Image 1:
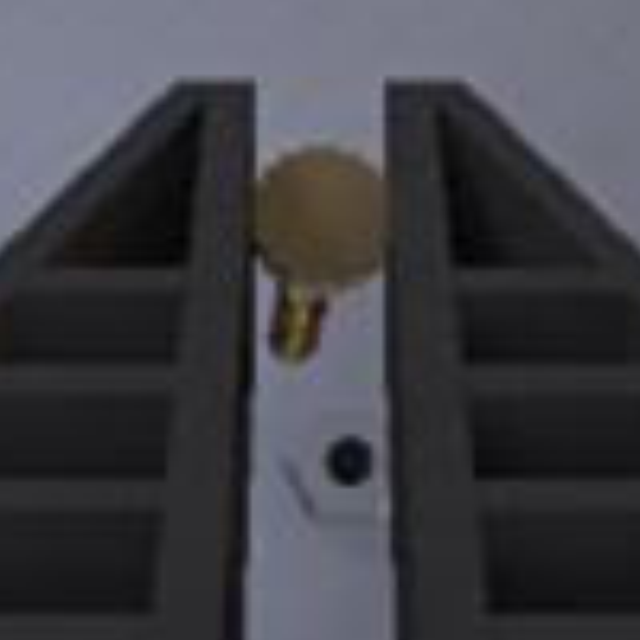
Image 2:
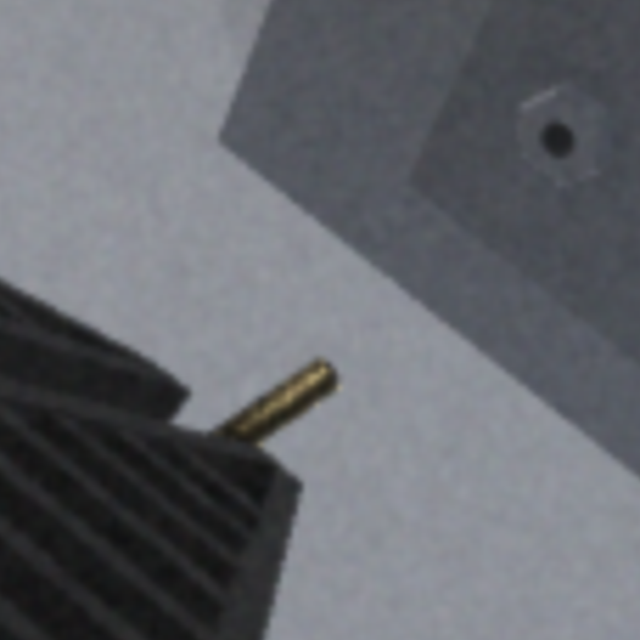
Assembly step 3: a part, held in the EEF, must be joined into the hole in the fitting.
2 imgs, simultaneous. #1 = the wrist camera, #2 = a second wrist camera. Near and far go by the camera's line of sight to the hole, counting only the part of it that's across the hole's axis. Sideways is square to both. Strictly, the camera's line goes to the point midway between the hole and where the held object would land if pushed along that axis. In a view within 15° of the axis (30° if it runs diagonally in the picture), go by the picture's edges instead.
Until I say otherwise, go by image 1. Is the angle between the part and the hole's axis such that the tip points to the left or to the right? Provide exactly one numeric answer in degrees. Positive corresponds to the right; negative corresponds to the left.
-4

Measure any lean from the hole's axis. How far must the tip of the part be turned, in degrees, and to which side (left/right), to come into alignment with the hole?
4 degrees, right

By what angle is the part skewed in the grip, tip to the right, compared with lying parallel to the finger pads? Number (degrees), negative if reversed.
-4

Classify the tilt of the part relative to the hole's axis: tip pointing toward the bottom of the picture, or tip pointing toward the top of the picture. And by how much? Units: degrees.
4° down

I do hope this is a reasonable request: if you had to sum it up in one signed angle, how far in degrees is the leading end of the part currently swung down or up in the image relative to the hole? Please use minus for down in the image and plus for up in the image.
-4°

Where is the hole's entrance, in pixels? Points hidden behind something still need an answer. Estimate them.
(349, 461)

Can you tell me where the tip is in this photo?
(292, 339)

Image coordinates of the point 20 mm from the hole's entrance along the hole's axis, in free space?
(352, 405)

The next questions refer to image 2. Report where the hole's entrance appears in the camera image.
(557, 140)

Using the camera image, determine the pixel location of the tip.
(326, 374)

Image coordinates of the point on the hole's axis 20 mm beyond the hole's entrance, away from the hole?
(426, 241)

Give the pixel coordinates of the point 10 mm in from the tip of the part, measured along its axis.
(235, 438)

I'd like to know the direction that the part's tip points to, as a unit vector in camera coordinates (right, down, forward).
[0.68, -0.48, 0.55]

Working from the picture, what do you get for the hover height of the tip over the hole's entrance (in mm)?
38.1

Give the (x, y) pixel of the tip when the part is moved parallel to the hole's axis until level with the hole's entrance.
(589, 166)

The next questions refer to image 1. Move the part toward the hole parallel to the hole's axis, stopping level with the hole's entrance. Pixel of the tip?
(297, 458)
